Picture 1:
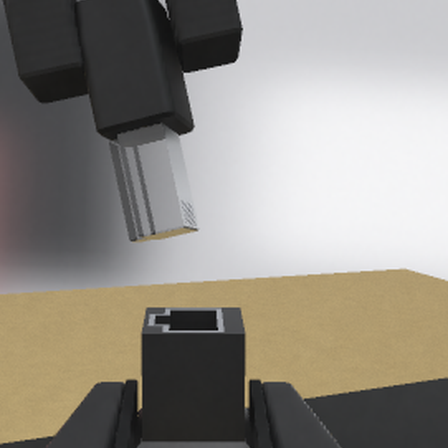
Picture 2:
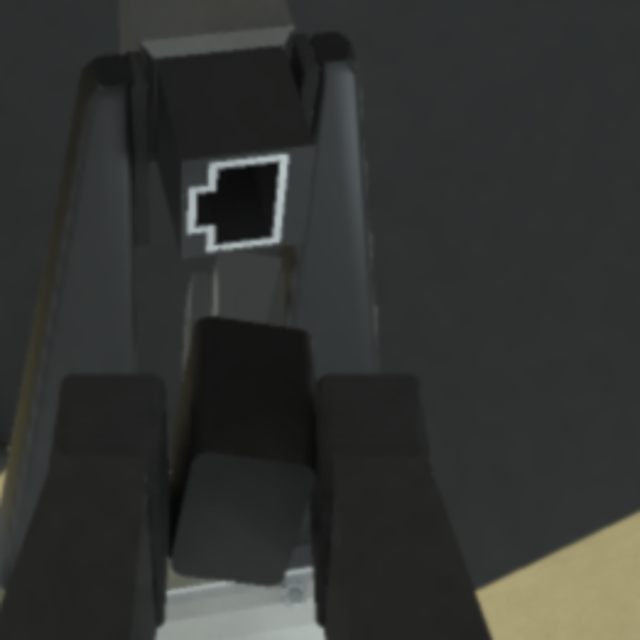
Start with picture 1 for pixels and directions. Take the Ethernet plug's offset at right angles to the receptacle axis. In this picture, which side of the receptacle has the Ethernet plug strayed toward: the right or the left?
It has strayed toward the left.
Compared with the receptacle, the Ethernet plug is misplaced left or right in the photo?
Left
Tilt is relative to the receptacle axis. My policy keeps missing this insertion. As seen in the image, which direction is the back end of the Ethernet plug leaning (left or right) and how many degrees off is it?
Left, 12 degrees
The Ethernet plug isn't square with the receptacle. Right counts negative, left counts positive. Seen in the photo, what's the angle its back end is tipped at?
12°
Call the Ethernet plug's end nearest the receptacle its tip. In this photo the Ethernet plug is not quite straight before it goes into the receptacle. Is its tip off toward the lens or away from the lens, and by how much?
Toward the lens, 14°
